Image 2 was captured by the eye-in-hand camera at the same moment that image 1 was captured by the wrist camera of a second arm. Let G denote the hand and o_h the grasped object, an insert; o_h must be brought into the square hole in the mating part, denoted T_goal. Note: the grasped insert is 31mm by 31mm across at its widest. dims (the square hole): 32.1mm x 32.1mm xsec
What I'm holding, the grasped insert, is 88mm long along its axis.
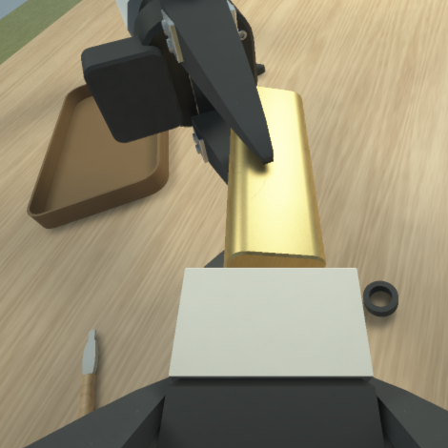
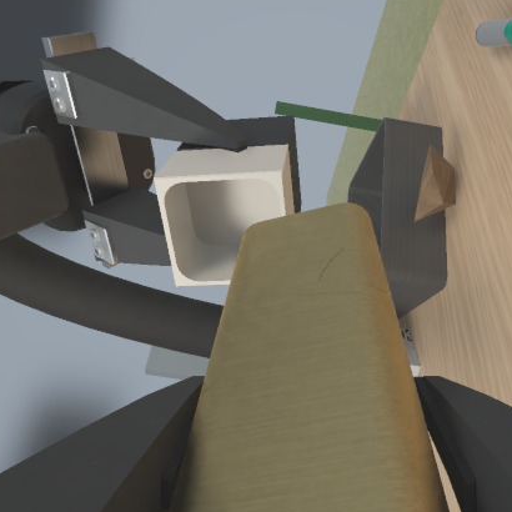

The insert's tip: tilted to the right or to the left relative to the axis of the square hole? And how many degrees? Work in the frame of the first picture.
1.9° right
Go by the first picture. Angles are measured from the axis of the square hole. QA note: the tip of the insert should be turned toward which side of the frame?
Left
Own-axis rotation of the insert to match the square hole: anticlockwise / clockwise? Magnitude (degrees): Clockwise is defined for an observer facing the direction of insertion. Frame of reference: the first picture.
10.4° clockwise
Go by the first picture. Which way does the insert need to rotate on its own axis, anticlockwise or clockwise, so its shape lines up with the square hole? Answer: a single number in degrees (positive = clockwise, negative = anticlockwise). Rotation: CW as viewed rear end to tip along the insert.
10.4
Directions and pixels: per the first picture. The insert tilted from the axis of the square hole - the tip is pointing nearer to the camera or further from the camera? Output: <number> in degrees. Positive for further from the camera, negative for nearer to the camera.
-1.8
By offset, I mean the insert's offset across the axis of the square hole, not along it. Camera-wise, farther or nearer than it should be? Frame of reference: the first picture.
Farther
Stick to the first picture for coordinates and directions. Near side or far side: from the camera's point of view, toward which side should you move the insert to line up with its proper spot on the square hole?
Near side
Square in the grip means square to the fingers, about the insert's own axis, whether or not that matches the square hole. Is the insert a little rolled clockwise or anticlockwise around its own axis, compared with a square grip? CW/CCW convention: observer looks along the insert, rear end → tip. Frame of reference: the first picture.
anticlockwise
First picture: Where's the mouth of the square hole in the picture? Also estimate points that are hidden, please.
[270, 302]
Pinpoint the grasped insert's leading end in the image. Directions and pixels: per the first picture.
[271, 280]
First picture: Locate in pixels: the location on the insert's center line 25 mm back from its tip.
[269, 221]
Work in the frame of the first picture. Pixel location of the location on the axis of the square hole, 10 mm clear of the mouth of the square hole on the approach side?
[270, 266]
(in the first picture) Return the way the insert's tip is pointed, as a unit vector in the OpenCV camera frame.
[0.03, 0.78, -0.62]
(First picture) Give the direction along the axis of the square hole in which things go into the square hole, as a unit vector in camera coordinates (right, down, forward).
[0.00, 0.80, -0.60]
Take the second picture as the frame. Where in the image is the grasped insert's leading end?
[315, 267]
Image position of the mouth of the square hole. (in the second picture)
[226, 232]
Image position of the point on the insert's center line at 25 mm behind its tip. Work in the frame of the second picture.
[317, 335]
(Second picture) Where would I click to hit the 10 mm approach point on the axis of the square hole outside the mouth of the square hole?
[219, 251]
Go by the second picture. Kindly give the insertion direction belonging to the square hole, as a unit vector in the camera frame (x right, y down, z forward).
[0.06, -0.38, 0.92]
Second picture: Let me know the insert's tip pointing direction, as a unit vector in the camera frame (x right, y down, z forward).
[0.03, -0.35, 0.94]
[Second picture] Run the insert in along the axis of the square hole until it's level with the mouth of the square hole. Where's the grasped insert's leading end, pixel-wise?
[316, 229]
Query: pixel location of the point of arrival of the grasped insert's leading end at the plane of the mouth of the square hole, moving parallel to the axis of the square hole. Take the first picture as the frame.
[271, 337]
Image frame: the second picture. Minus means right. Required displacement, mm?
24.7 mm
